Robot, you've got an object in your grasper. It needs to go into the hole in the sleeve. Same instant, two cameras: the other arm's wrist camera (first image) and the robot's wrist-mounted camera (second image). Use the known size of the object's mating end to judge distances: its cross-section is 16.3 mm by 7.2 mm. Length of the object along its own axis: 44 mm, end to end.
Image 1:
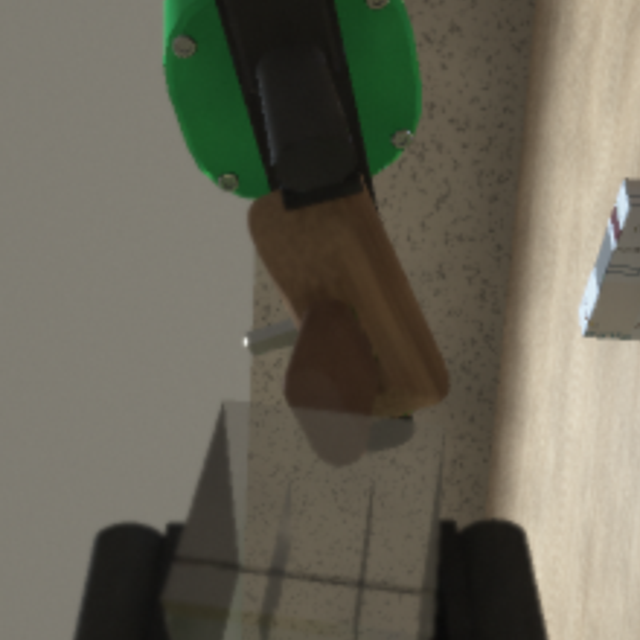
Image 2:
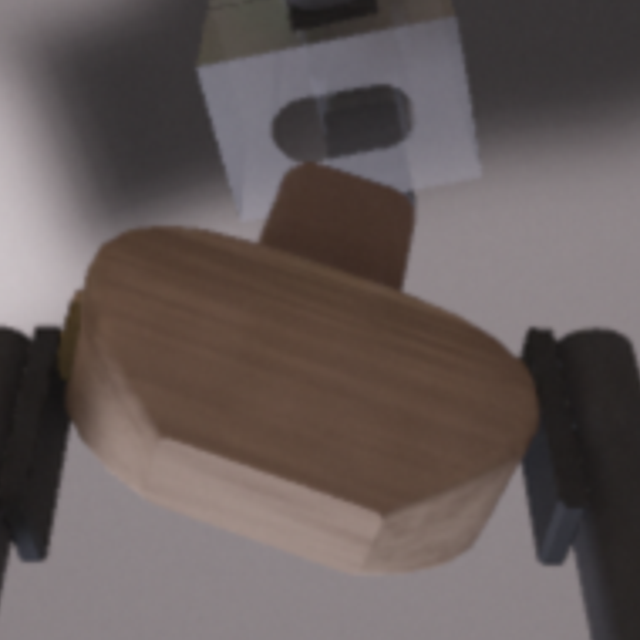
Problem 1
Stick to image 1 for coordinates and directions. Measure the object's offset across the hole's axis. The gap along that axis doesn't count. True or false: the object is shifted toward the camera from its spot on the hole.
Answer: False
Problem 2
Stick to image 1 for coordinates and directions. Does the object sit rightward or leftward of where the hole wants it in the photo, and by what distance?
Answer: Leftward, 2.7 mm
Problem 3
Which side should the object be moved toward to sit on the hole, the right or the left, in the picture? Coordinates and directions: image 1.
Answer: right
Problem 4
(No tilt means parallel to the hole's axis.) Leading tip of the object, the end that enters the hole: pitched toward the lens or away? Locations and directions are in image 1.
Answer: Toward the lens
